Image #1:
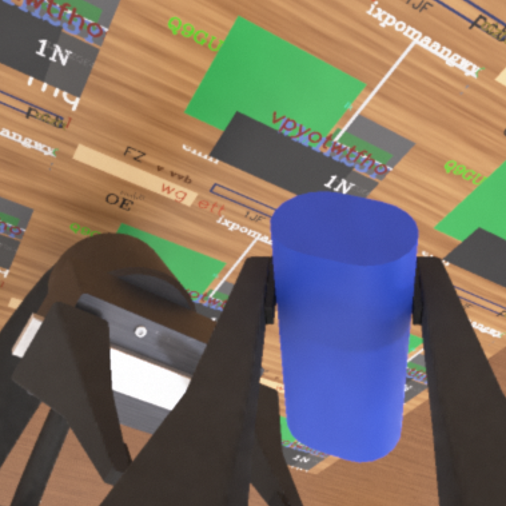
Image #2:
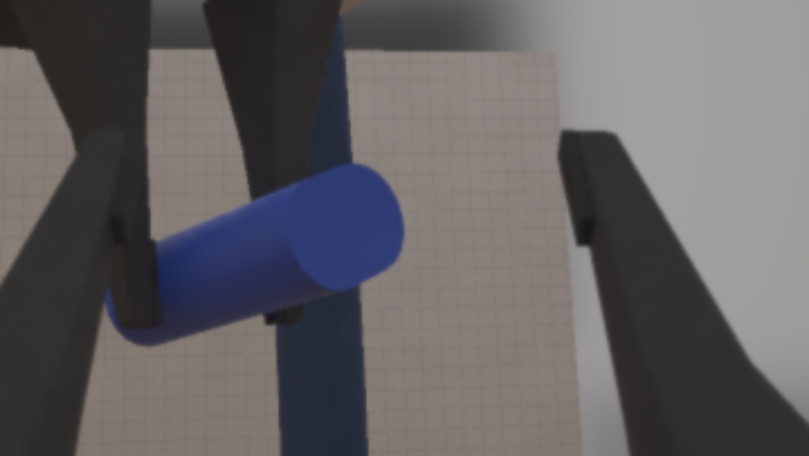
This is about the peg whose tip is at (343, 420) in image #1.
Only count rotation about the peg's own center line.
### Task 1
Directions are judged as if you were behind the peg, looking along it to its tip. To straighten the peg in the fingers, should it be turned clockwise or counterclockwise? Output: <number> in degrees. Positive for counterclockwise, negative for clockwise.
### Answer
20

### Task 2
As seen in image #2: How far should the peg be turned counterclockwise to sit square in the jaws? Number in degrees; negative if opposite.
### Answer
-20

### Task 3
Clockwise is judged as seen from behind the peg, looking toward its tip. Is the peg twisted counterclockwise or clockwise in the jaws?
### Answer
clockwise

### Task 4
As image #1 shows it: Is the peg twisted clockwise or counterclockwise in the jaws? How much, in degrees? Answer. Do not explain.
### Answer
20° clockwise
